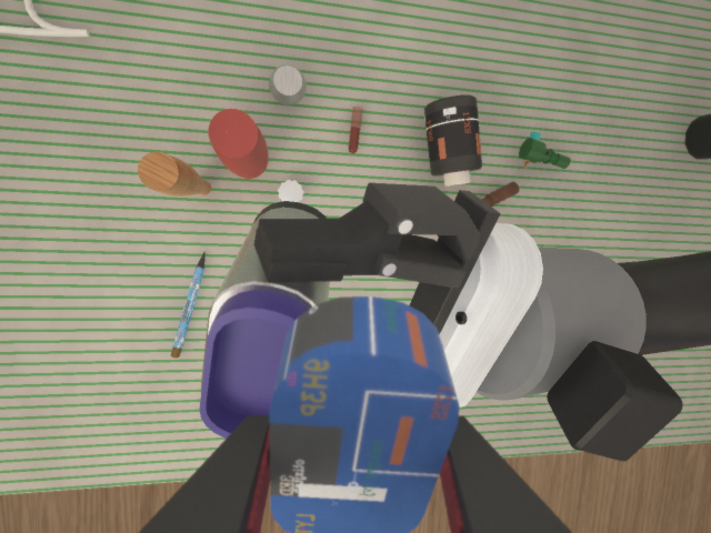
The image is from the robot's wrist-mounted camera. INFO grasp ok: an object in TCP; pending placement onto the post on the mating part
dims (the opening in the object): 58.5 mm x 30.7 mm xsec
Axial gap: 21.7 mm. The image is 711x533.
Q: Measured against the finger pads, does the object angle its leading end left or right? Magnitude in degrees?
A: 0 degrees

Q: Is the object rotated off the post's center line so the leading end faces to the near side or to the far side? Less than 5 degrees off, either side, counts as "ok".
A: ok

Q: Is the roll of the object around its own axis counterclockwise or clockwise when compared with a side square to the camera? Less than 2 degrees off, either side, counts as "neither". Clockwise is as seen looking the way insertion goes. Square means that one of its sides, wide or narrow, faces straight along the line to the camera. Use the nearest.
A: Clockwise

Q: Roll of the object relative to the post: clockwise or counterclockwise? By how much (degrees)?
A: Counterclockwise, 10 degrees

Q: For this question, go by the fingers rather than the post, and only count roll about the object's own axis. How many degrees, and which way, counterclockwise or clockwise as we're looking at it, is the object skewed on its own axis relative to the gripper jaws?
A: 6 degrees clockwise

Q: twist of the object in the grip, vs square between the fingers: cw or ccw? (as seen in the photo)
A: cw

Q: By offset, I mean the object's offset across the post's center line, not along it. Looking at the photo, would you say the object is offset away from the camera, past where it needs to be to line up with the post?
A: No

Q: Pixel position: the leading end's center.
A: (355, 404)

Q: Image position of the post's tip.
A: (253, 384)

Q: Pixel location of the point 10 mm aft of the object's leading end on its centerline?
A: (355, 444)

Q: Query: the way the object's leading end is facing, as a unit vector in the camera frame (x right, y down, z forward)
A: [0.00, -0.52, 0.86]

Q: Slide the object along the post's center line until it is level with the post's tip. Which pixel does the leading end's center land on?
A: (355, 339)
